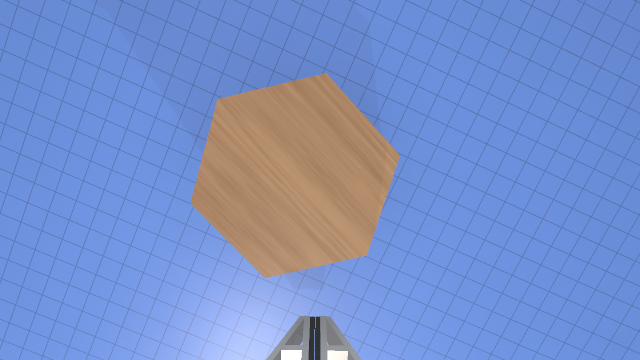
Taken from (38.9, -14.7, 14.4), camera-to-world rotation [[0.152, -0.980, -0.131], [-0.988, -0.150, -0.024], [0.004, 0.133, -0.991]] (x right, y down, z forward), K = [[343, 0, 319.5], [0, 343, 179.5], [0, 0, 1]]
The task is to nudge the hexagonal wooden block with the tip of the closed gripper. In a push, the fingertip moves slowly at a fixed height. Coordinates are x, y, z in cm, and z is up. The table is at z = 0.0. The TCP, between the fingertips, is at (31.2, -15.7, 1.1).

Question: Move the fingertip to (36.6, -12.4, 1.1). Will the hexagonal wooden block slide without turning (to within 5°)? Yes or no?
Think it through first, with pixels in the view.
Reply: The push goes from (315, 325) to (250, 185).
In the view, it goes mostly up.
The center of mass is at (297, 174).
The push's line passes left of the center of mass.
Pushing up, left of the center of mass, turns it clockwise.
Answer: No

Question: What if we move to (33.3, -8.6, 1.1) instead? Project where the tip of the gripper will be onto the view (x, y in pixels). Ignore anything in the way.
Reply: (146, 251)

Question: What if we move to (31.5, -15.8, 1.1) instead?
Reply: (318, 317)
